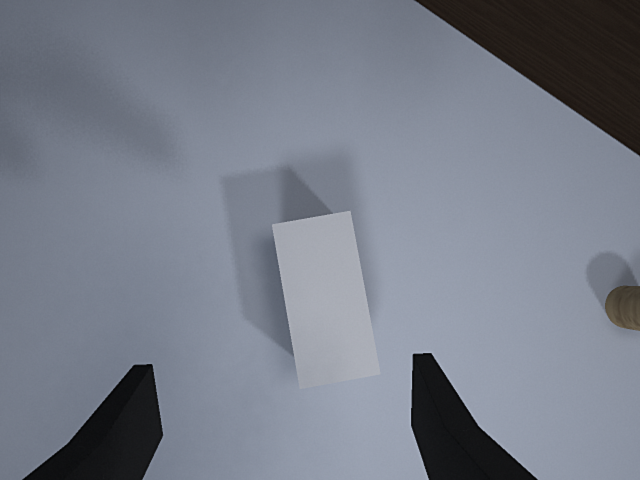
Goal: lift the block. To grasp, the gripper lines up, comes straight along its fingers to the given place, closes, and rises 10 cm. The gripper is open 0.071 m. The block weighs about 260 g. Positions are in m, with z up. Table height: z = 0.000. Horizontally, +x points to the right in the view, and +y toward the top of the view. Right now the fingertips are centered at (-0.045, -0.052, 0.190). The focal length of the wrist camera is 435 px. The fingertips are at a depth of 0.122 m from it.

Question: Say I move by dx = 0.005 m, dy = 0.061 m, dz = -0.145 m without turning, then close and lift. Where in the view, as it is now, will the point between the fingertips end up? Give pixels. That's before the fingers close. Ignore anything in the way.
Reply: (311, 230)

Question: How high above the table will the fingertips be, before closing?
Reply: 0.044 m

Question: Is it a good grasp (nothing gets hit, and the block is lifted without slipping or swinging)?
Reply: Yes

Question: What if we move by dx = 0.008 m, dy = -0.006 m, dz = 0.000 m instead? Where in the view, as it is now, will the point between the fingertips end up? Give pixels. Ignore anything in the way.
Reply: (314, 419)

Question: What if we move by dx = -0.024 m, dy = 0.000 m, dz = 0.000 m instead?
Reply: (197, 396)
